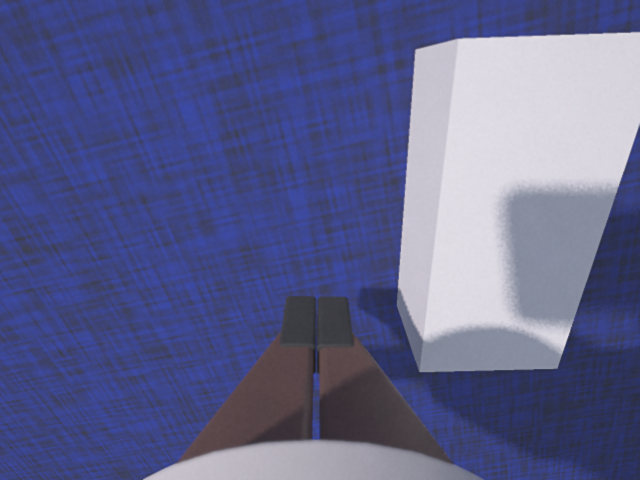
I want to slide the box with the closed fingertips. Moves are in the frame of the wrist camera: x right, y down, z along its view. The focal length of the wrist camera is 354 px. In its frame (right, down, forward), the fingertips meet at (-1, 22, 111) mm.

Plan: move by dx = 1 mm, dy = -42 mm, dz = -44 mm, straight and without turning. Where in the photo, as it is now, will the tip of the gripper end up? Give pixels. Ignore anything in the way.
(319, 132)

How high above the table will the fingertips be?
55 mm

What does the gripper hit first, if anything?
Nothing
